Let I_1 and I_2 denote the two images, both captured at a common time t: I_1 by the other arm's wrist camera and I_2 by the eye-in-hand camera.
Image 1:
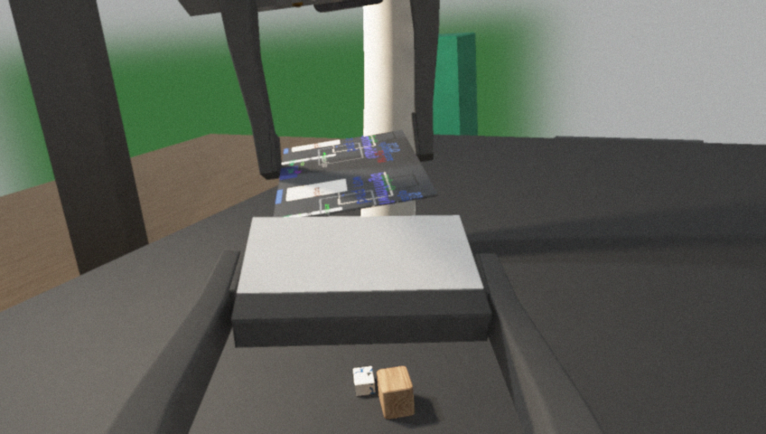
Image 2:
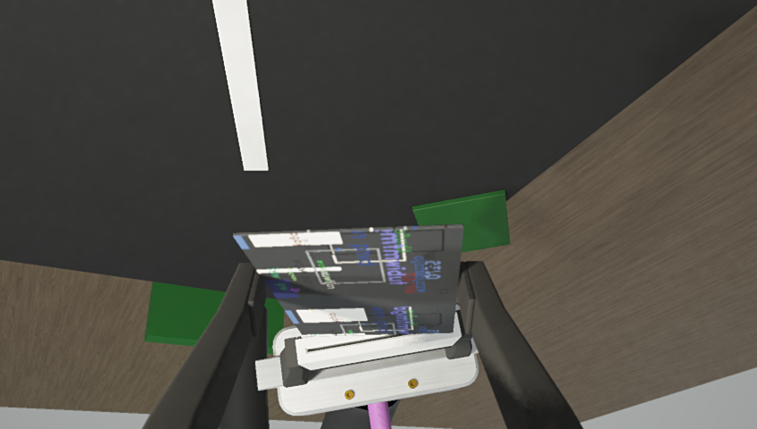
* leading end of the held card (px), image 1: (355, 209)
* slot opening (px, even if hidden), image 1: (357, 229)
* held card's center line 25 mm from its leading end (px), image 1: (351, 184)
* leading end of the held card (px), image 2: (377, 333)
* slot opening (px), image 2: (378, 338)
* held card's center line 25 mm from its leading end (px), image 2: (371, 312)
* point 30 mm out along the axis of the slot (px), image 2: (376, 328)
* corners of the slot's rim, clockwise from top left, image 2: (309, 348), (445, 324), (446, 327), (310, 351)
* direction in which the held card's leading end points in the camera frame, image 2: [0.08, 0.46, 0.89]
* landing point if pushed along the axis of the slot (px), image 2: (378, 337)
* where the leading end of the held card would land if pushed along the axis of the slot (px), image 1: (357, 229)

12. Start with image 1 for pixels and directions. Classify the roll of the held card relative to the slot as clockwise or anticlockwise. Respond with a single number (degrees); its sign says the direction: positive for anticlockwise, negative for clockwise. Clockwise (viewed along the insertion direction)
-8.9

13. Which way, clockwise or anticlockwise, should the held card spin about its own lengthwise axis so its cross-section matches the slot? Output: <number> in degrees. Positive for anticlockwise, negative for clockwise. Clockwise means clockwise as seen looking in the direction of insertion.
8.9

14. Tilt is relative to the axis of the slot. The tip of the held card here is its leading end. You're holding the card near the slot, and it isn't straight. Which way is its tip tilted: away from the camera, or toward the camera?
toward

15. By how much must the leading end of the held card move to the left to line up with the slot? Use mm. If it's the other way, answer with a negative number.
0.0

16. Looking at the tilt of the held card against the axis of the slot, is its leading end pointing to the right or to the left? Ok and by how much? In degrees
2.4° right

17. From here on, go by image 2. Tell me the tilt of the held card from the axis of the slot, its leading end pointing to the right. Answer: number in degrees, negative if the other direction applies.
3.5

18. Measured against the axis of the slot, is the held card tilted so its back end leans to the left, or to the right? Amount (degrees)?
3.5° left
